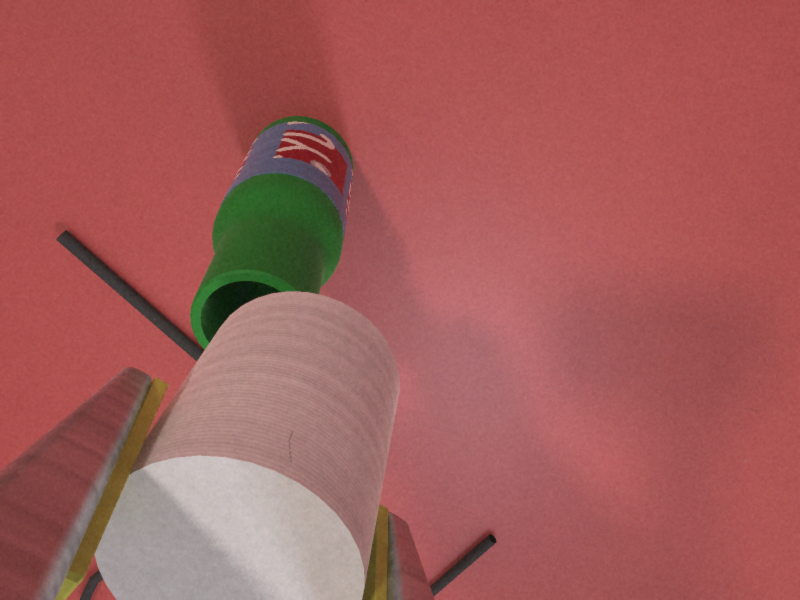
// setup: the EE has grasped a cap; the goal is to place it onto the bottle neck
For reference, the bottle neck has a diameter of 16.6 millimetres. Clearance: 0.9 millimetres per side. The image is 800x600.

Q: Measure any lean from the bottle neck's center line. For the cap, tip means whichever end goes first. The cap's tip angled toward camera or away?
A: away

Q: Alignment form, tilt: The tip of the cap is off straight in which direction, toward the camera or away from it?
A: The tip is off straight by 3° away from the camera.

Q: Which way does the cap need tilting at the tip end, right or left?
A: Left

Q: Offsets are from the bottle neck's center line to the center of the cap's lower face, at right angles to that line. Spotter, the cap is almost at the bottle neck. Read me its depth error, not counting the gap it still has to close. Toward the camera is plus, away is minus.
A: +3.7 mm

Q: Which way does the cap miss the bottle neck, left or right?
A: right

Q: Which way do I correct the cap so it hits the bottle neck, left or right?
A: left

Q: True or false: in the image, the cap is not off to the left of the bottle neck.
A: True
